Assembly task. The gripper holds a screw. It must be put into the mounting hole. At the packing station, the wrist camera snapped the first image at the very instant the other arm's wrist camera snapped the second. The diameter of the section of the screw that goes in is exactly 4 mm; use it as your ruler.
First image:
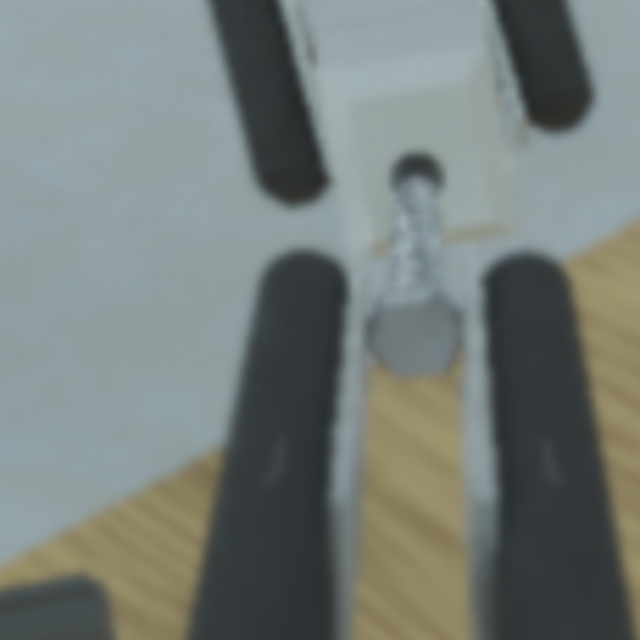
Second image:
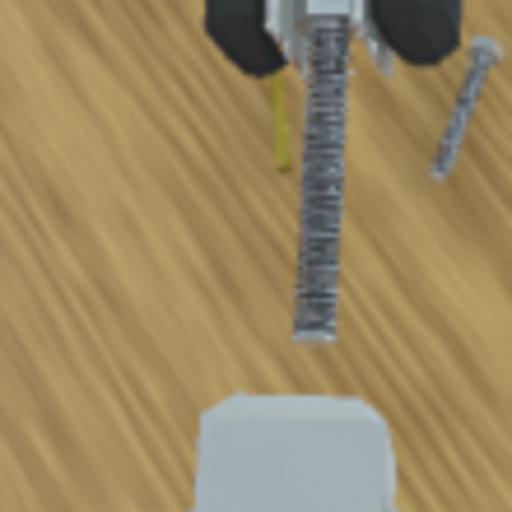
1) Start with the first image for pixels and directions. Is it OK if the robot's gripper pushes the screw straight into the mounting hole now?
Yes. It's lined up and straight, so push it straight in.
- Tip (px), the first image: (416, 201)
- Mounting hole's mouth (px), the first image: (416, 178)
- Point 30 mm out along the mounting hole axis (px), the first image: (415, 299)
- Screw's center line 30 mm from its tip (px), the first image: (415, 331)
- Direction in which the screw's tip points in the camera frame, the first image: [-0.01, -0.25, 0.97]
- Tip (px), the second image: (314, 342)
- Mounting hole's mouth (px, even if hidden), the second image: (310, 416)
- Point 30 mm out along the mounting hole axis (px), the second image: (327, 81)
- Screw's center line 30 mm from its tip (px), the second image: (331, 13)
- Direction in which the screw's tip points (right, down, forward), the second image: [-0.05, 0.97, -0.22]
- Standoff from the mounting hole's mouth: 6.4 mm
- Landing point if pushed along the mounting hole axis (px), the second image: (310, 416)
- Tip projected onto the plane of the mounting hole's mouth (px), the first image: (416, 178)
